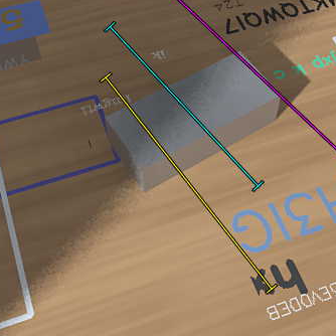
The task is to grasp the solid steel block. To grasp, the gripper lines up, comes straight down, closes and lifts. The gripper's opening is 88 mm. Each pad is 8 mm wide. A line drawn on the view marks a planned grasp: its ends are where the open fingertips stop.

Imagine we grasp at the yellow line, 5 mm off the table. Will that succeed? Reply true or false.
true
